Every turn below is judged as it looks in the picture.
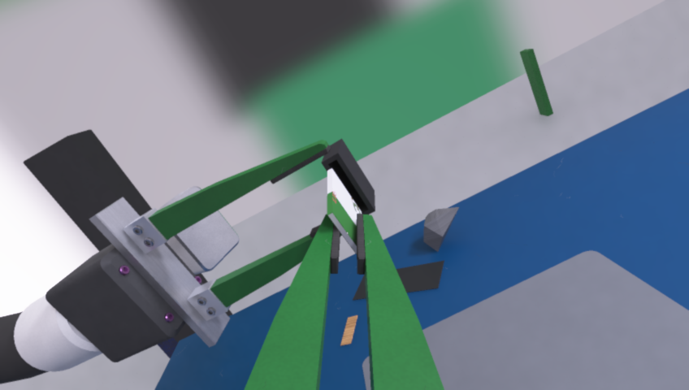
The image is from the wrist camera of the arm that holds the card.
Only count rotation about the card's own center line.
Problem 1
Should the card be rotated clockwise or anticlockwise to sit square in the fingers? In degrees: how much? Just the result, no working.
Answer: Clockwise, 31°
